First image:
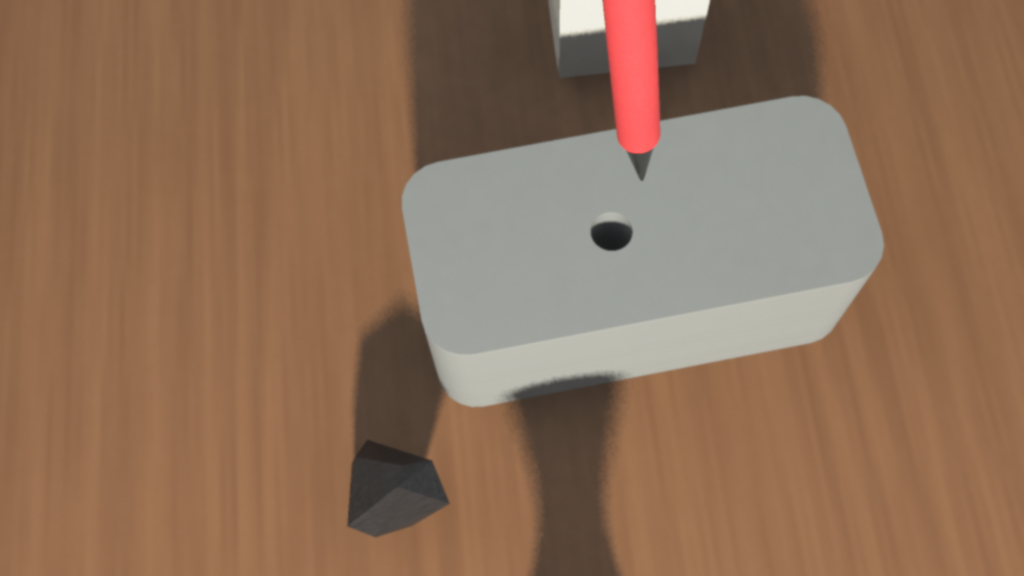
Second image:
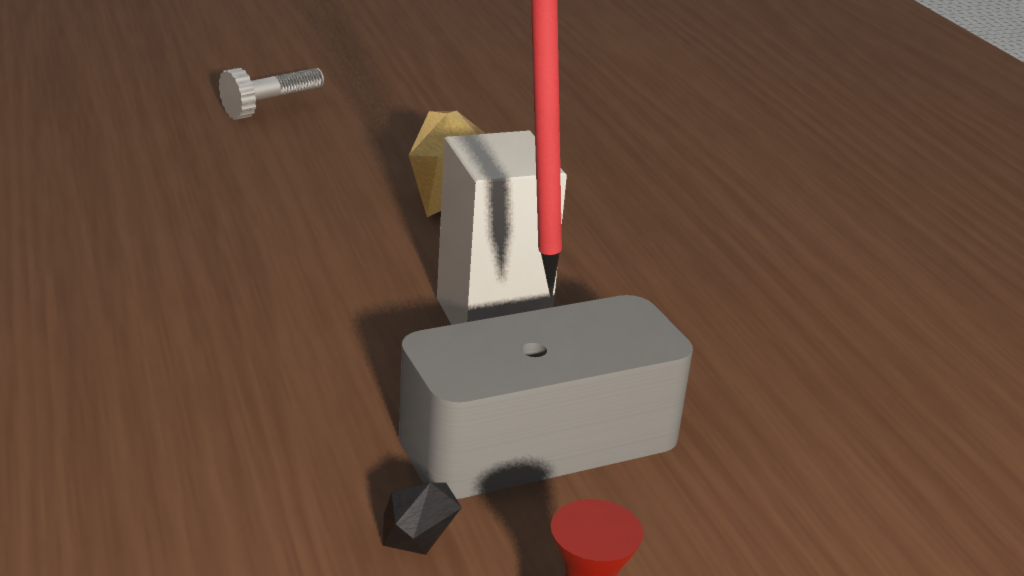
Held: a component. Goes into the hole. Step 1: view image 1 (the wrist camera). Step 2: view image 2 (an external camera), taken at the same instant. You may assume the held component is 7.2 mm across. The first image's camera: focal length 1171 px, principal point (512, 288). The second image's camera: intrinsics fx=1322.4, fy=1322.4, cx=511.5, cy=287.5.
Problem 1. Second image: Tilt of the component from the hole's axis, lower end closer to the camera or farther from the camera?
Farther
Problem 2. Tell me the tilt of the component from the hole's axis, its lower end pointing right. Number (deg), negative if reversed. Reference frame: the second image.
6
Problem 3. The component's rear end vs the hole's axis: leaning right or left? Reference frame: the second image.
Left
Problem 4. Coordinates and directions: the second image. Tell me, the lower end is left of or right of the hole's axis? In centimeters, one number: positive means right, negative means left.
0.4
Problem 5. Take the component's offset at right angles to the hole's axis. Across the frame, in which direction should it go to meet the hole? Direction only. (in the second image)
left
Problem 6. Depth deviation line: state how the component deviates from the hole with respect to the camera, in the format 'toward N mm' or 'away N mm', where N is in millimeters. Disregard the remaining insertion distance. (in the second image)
away 3 mm
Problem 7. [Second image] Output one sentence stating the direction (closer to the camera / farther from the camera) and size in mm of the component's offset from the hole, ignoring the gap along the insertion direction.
The component is 3 mm farther from the camera.
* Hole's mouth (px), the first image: (611, 231)
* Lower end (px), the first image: (641, 179)
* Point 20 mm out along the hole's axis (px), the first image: (617, 185)
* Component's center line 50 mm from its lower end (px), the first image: (630, 20)
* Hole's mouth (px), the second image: (534, 350)
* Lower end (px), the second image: (551, 296)
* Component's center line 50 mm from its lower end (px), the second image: (547, 150)
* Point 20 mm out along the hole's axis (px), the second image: (539, 295)
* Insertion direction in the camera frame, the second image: [-0.07, 0.86, 0.51]
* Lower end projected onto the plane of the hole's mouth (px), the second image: (546, 345)
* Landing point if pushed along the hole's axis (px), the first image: (634, 221)
